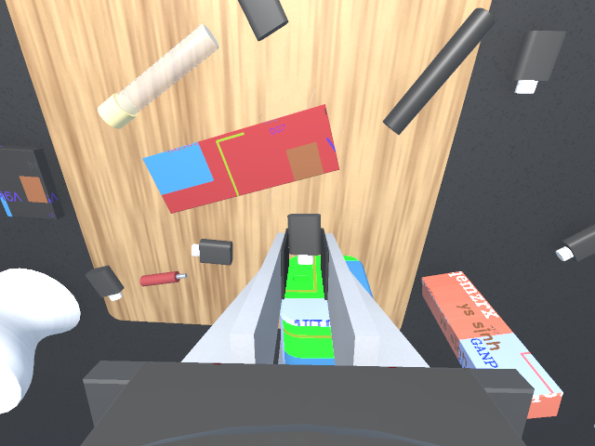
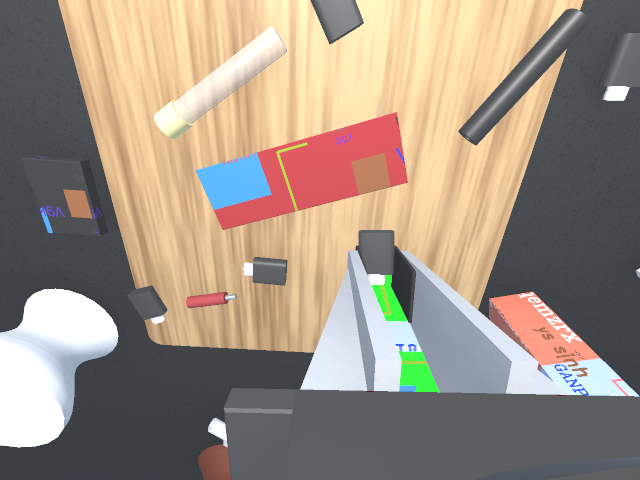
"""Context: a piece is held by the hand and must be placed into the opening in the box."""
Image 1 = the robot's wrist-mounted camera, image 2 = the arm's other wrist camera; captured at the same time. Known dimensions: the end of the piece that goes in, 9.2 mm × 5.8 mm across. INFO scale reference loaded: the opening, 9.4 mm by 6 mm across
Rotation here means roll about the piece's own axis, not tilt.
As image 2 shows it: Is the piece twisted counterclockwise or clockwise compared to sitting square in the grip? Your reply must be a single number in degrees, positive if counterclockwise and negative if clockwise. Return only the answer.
-10
